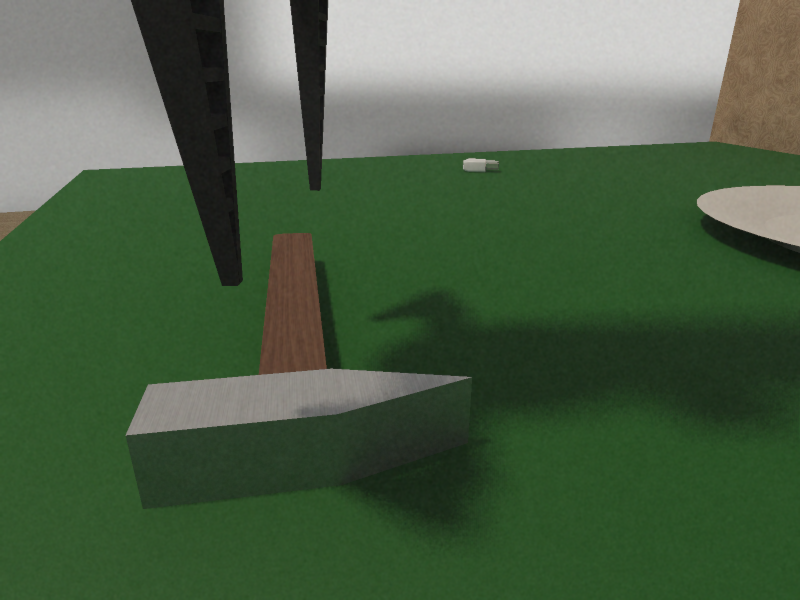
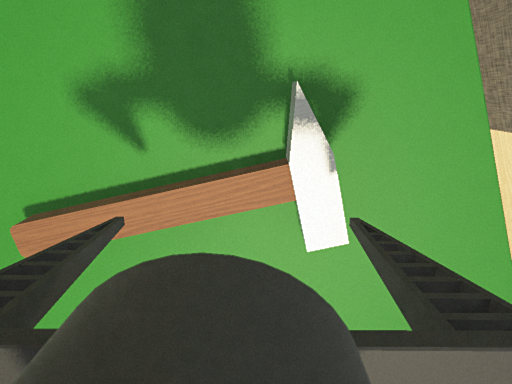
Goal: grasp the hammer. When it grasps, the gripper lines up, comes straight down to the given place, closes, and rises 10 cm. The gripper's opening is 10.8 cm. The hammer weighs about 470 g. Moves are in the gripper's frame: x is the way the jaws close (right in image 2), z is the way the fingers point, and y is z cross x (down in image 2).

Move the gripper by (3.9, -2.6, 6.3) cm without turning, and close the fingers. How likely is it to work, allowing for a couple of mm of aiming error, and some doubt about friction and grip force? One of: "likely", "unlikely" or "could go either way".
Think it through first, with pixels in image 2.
Open fingertips: (218, 145) and (388, 146)
Their height above the table: 0.3 cm
Way in: clear.
The fingers overlap it by 2.3 cm from their tips.
Width at the pads: 2.5 cm
Once gripped, the pads press on it about 10° from head-on.
Weight: about 470 g
Center of mass: (295, 183), 2.4 cm horizontally from the middle of where it's gripped
The pads can hold that.
Answer: likely

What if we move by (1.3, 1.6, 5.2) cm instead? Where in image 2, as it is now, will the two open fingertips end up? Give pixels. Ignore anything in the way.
(177, 214) and (346, 215)

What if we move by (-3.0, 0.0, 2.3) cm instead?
(85, 204) and (282, 205)
